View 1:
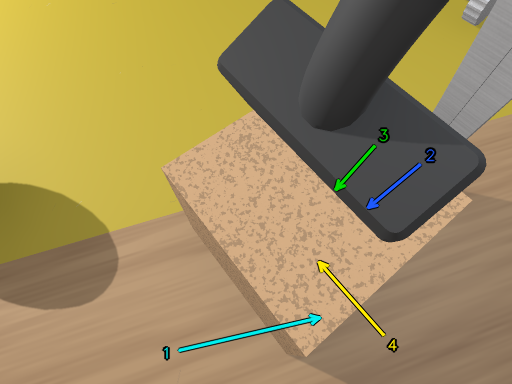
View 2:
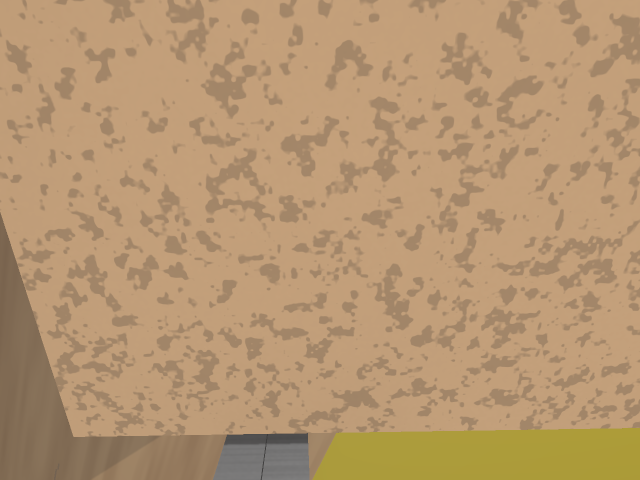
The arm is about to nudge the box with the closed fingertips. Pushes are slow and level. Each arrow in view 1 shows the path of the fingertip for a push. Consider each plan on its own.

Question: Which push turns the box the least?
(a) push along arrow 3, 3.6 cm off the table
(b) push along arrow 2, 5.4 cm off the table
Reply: (a)
